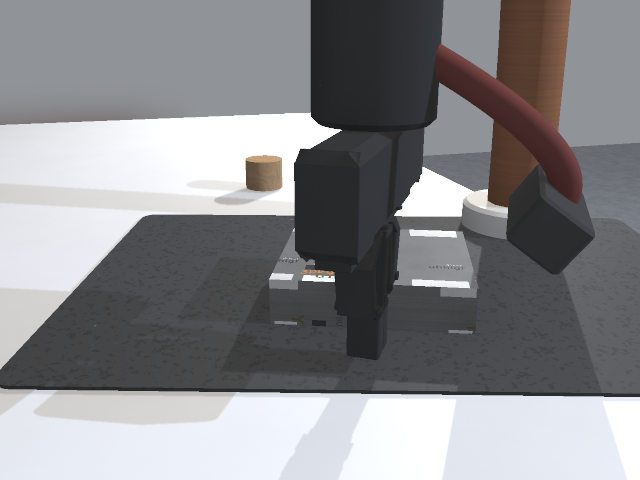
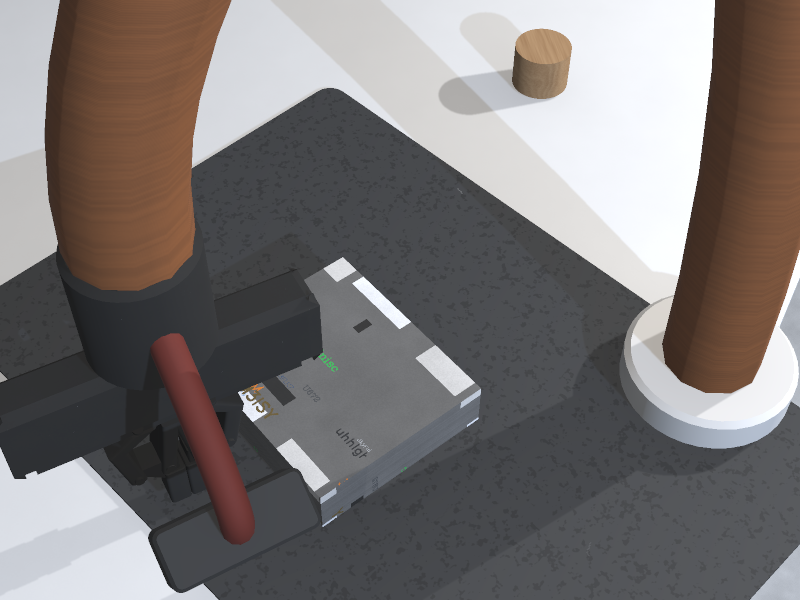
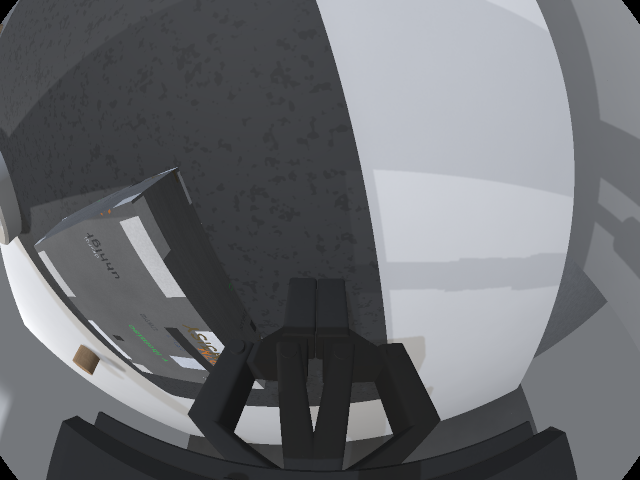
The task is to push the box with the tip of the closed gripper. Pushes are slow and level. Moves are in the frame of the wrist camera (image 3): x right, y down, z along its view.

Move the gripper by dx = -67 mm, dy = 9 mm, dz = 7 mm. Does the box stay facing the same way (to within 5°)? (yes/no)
yes

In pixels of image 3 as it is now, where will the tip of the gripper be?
[178, 300]

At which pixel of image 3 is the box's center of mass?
[145, 308]

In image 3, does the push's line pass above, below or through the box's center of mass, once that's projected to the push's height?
Through it
